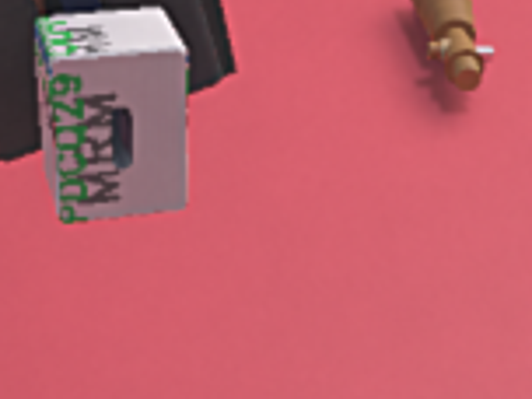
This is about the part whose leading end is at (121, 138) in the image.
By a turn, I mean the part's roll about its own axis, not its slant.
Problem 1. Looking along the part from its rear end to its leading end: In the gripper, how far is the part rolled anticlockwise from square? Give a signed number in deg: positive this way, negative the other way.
16.2
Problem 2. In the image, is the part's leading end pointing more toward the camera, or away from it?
toward
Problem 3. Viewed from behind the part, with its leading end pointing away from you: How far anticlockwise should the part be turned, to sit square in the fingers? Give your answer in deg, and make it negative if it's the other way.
-16.2
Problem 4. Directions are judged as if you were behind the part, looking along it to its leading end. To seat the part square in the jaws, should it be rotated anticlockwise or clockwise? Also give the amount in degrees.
16.2° clockwise
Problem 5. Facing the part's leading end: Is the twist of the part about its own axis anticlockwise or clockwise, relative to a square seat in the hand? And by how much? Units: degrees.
16.2° clockwise
